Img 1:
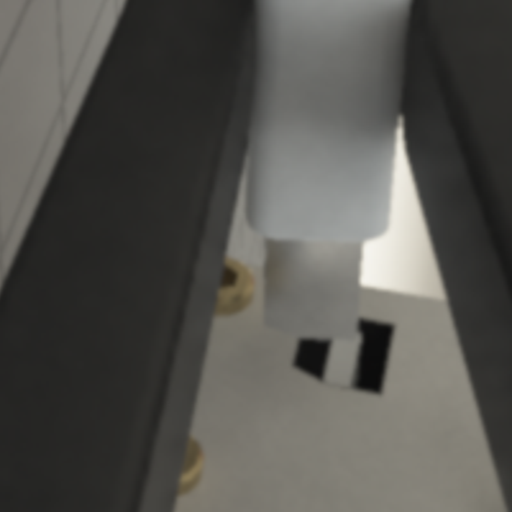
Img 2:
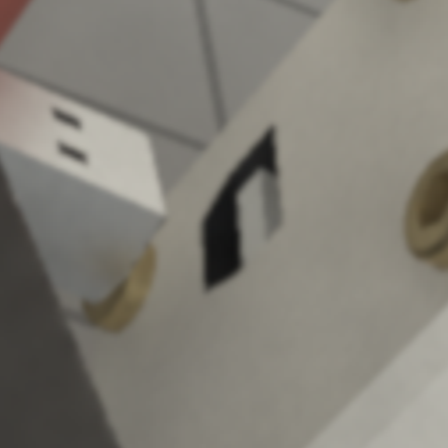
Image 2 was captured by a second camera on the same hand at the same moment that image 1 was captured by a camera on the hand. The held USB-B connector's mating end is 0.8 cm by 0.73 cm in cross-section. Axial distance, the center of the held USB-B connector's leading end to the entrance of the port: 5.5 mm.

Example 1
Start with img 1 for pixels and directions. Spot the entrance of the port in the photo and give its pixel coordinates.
[343, 350]
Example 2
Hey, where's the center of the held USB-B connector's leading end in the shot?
[308, 304]
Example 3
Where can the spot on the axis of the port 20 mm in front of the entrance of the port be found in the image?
[362, 161]
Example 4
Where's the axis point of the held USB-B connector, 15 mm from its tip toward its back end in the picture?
[318, 159]
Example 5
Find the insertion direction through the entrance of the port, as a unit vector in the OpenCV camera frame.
[-0.02, 0.85, 0.52]
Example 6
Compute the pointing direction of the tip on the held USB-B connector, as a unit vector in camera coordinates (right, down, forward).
[0.00, 0.86, 0.52]
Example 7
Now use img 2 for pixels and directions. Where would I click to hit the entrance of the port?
[239, 215]
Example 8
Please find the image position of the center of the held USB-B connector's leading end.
[126, 226]
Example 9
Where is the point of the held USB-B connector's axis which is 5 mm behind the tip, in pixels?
[47, 191]
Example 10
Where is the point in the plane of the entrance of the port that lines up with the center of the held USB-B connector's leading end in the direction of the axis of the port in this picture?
[210, 265]
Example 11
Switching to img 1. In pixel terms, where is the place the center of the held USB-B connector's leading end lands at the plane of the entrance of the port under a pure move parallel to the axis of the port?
[304, 354]
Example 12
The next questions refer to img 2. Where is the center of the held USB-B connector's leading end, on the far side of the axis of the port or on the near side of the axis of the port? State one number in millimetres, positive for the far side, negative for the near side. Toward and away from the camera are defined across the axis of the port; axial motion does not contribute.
1
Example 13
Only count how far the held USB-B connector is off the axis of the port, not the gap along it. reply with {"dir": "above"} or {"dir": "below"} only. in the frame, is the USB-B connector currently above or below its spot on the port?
{"dir": "below"}
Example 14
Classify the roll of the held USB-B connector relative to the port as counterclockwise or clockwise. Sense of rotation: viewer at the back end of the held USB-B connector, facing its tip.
Counterclockwise
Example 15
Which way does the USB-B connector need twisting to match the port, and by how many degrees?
Clockwise, 11°
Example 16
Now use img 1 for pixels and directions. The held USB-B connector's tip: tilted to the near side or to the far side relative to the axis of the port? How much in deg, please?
0 degrees
